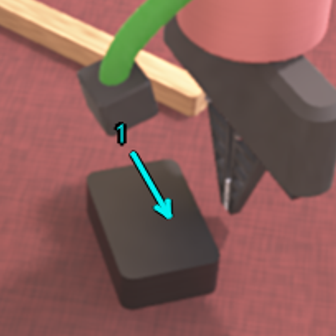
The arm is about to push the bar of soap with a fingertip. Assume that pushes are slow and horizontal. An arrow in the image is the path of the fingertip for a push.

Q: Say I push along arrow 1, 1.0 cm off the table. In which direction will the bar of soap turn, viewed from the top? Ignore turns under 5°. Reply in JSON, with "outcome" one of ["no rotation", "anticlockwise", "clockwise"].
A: {"outcome": "clockwise"}
